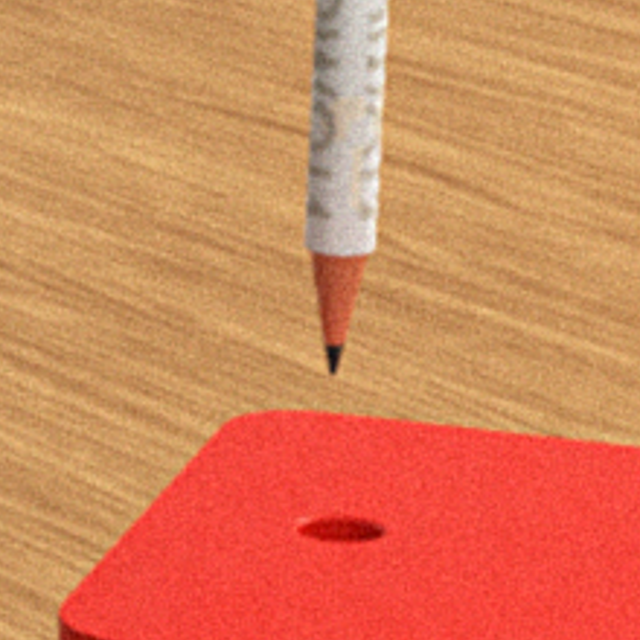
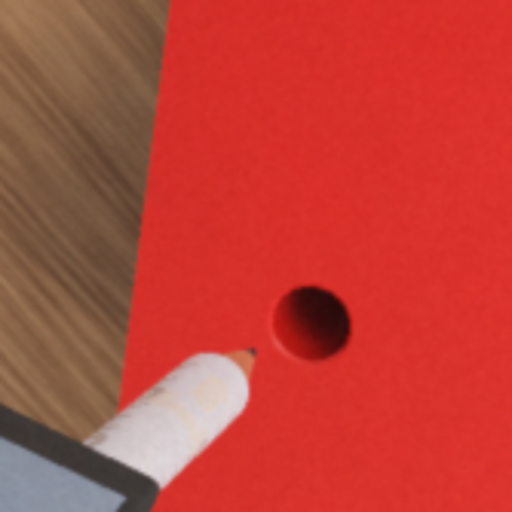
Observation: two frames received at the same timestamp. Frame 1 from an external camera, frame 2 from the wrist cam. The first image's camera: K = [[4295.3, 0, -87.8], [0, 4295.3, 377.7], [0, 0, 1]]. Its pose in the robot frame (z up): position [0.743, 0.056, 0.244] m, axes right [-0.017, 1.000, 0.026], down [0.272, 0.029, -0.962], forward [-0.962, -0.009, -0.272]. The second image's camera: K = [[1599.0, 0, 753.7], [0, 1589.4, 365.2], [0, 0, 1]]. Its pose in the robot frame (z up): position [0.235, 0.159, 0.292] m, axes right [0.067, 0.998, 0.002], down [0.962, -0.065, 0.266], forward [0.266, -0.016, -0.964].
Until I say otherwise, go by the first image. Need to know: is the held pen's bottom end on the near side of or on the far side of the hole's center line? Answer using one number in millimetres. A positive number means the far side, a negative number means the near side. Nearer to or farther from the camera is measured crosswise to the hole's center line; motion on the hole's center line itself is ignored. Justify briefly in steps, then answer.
The first image: leading end at x=332, y=374, hole at x=339, y=528
The second image: leading end at x=253, y=351, hole at x=310, y=324
Let g be the gap along the axis, d the offset away from the first image's camera, and s the offset to the right in the first image
s ≈ -1.8 mm
In the first image it looks 17.2 mm out along the axis: 0.95 g + 0.3 d = 17.2
In the second image it looks 6.7 mm out along the axis: 0.35 g - 0.63 d - 0.69 s = 6.7
Solving: g = 17.7 mm, d = 1.2 mm
Final answer: 1.2
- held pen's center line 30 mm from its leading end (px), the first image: x=345, y=113
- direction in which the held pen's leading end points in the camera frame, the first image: [-0.02, 0.96, 0.28]
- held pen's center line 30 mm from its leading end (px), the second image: x=159, y=433
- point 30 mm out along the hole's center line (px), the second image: x=236, y=391
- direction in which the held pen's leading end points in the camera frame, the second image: [0.00, -0.28, 0.96]
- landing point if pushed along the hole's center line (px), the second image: x=295, y=315
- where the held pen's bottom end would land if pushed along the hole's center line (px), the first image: x=324, y=524
